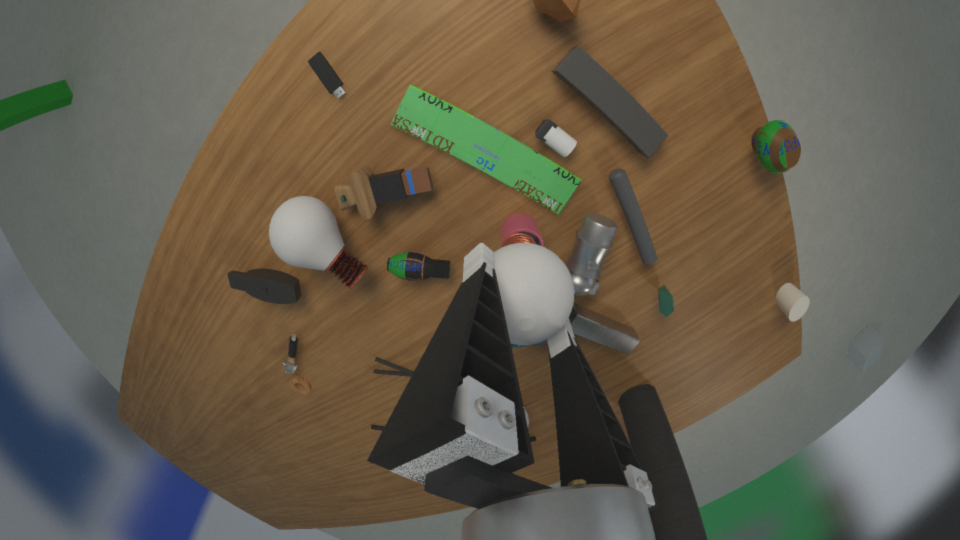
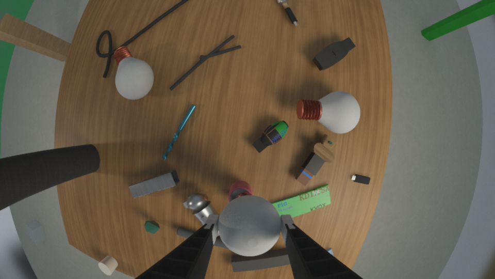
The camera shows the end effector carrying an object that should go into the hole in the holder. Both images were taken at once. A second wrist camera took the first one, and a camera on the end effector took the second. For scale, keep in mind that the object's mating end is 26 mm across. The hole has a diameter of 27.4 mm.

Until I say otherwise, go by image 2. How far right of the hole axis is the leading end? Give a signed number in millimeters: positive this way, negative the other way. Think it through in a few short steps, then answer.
Leading end at (245, 201), hole at (240, 199)
Gap along the axis ≈ 7.8 mm
Pushed straight in, it lands at (244, 199)
Its miss has a component of 4.2 px right
Scale that way ≈ 0.81 px/mm
Offset = 4.2 / 0.81 = 5.2 mm
Answer: 5.2

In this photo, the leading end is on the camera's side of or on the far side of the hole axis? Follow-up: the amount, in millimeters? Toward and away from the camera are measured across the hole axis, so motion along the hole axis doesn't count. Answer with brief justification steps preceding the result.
Image 2: leading end at (245, 201), hole at (240, 199)
Image 1: leading end at (519, 249), hole at (522, 248)
Let g be the gap along the axis, d the offset away from image 2's camera, and s the offset to the right in image 2
s ≈ 5.2 mm
In image 2 it looks 2.8 mm out along the axis: 0.37 g + 0.93 d - 0.03 s = 2.8
In image 1 it looks -0.3 mm out along the axis: 0.46 g - 0.49 d - 0.74 s = -0.3
Solving: g = 7.8 mm, d = 0.1 mm
Answer: far side, 0.1 mm
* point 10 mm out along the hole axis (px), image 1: (524, 255)
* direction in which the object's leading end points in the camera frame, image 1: [0.07, -0.48, 0.87]
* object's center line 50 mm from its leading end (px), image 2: (248, 221)
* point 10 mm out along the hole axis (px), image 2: (240, 202)
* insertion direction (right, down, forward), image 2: [-0.02, -0.06, 1.00]
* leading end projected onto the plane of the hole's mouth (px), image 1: (518, 244)

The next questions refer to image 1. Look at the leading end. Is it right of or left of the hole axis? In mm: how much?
left, 2.8 mm

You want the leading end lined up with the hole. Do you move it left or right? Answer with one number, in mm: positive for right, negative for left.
2.8
